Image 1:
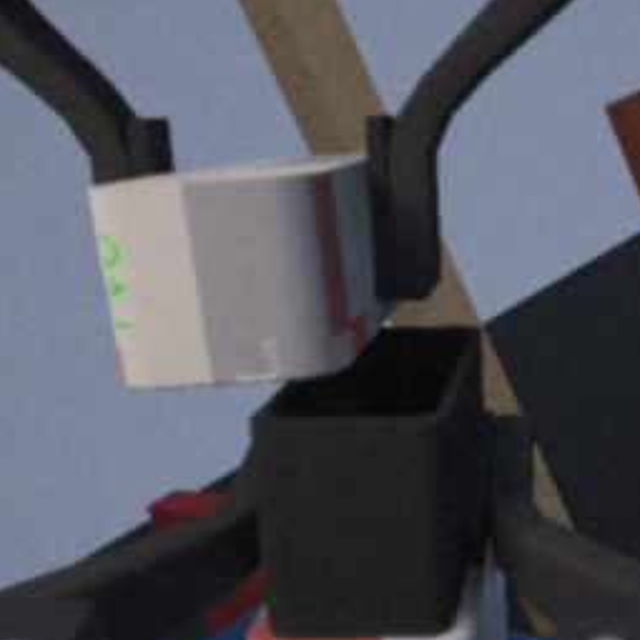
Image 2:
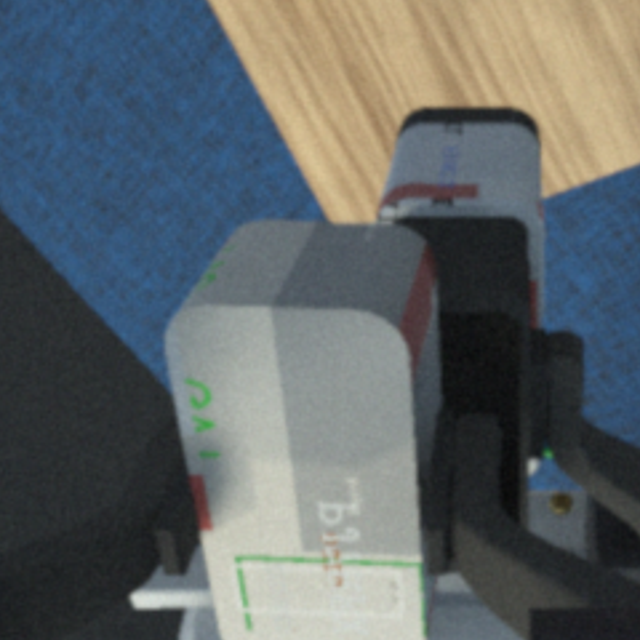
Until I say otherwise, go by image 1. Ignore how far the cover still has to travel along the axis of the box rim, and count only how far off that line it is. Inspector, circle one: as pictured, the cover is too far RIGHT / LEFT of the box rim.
Left
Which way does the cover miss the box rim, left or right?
left
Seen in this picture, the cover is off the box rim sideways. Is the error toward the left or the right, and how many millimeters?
Toward the left, 11 mm
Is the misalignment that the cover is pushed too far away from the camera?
Yes
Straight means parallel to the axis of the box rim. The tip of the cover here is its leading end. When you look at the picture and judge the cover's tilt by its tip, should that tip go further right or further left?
The tip should go further left.
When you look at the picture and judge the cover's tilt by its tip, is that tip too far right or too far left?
The tip is too far right.
